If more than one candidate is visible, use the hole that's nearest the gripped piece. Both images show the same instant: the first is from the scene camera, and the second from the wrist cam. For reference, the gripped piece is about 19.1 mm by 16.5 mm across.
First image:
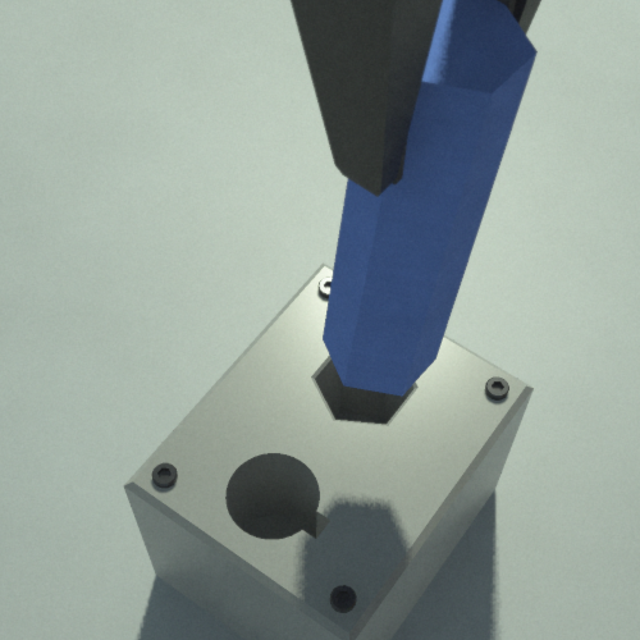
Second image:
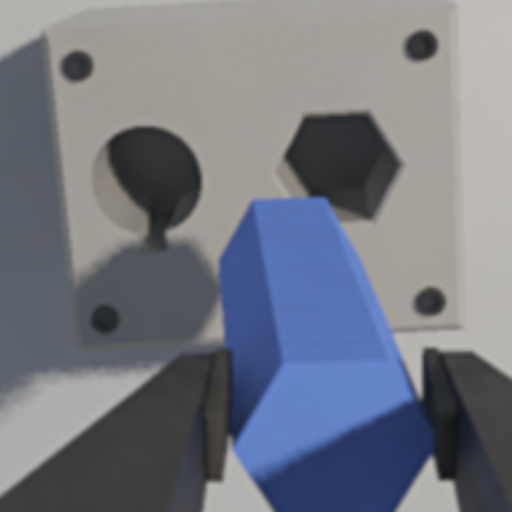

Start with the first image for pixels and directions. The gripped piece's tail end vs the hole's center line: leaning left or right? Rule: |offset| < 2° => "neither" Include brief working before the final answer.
Leading end at (379, 349)
50 mm back along its center line: (433, 127)
If it were straight, that would be at (403, 137)
The difference has a component of 28.4 px right
At about 8.04 px/mm, that's 28.4 / 8.04 = 3.5 mm
Its tail end leans asin(3.5 / 50) = 4° that way, so its leading end points left
Final answer: Right

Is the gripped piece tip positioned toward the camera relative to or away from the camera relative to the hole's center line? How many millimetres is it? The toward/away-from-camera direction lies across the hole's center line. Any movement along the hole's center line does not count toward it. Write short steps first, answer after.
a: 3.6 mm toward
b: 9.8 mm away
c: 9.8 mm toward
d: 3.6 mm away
Leading end at (379, 349), hole at (364, 382)
Gap along the axis ≈ 28.4 mm
Pushed straight in, it lands at (370, 428)
Its miss has a component of 45.2 px toward the camera
Scale that way ≈ 4.59 px/mm
Offset = 45.2 / 4.59 = 9.8 mm
Final answer: c

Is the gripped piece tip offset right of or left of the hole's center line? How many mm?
Right, 2.0 mm

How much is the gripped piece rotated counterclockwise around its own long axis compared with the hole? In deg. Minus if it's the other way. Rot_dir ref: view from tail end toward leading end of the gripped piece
-3

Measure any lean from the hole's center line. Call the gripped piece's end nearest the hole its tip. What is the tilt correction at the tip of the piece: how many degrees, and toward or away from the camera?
3° away from the camera

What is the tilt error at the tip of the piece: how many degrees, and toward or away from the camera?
3° toward the camera
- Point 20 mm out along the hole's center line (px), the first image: (370, 325)
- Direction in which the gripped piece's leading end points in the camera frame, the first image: [-0.11, 0.53, 0.84]
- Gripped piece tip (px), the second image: (288, 257)
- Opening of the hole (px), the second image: (337, 169)
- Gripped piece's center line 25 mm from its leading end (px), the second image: (303, 315)
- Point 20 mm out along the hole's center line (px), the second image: (341, 195)
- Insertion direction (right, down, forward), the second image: [0.00, -0.28, 0.96]
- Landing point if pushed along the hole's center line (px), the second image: (290, 214)

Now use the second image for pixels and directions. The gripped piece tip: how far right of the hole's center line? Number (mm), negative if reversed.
-7.2

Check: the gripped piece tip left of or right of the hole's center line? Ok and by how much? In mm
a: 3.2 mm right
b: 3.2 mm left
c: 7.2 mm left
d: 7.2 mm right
c
